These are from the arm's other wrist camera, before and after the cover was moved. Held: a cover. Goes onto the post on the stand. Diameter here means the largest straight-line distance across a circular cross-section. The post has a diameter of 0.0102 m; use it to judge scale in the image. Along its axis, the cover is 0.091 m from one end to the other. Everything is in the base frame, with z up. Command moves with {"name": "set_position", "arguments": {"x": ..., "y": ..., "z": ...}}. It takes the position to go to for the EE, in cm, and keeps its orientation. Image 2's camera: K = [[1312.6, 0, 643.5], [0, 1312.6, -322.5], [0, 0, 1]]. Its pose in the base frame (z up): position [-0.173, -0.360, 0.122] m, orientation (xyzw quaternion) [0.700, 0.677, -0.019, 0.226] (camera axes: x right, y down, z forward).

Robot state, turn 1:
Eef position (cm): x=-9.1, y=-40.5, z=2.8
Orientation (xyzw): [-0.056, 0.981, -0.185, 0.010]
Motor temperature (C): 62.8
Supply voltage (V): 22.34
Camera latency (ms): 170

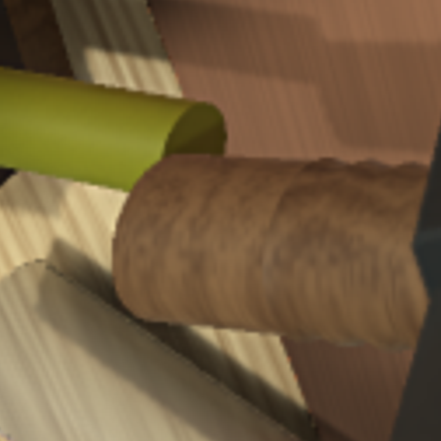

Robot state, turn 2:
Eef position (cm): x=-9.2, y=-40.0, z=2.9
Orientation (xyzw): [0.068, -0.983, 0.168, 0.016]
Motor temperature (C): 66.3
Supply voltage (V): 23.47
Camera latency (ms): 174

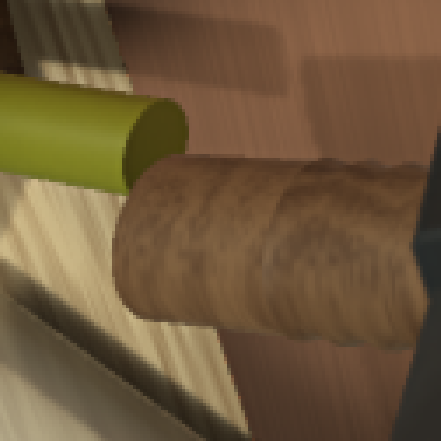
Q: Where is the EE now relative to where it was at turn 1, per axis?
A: x=-0.1, y=0.5, z=0.1
